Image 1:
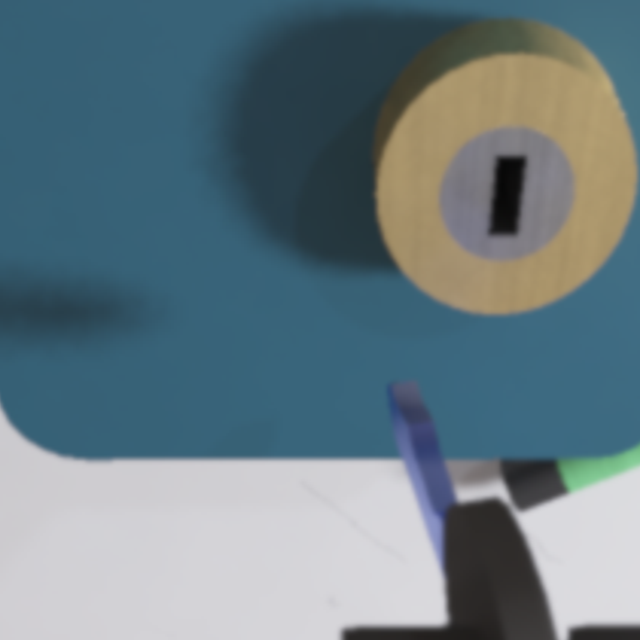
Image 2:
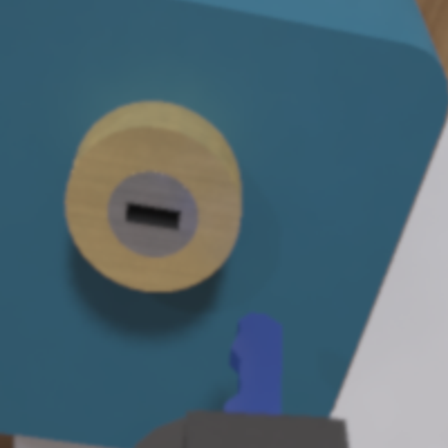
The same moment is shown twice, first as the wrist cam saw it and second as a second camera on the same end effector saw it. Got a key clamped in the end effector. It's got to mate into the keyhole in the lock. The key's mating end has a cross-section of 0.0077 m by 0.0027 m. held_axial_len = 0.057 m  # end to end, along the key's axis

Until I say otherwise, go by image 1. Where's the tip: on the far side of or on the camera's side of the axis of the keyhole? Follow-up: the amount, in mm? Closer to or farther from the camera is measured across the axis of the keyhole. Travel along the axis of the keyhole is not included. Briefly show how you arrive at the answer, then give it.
Image 1: tip at [399, 391], keyhole at [507, 196]
Image 2: tip at [257, 321], keyhole at [152, 216]
Let g be the gap along the axis, d the offset away from image 1's camera, and s the offset to the right in image 1
s ≈ -14.1 mm
In image 1 it looks 15.3 mm out along the axis: 0.47 g + 0.87 d + 0.11 s = 15.3
In image 2 it looks 12.2 mm out along the axis: 0.49 g - 0.2 d - 0.85 s = 12.2
Solving: g = 6.8 mm, d = 15.7 mm
Answer: far side, 15.7 mm
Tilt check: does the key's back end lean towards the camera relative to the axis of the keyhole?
yes
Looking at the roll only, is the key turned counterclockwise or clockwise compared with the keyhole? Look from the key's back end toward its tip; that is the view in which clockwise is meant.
counterclockwise
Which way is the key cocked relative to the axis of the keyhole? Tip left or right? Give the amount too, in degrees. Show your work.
Tip at [399, 391]
30 mm back along its center line: [464, 571]
If it were straight, that would be at [418, 592]
The difference has a component of 49.5 px right
At about 10.89 px/mm, that's 49.5 / 10.89 = 4.5 mm
Its back end leans asin(4.5 / 30) = 9° that way, so its tip points left
Answer: left, 9°
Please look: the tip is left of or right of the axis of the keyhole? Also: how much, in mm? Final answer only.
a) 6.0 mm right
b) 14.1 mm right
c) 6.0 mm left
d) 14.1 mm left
d
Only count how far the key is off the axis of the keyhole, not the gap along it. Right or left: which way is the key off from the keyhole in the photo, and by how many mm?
Left, 14.1 mm
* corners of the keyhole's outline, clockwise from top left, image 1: [495, 154], [527, 155], [518, 236], [487, 235]
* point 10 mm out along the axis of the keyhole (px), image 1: [519, 250]
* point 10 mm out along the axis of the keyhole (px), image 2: [147, 253]
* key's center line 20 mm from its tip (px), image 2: [252, 390]
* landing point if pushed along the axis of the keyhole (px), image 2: [256, 295]
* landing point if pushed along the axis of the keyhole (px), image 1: [396, 354]
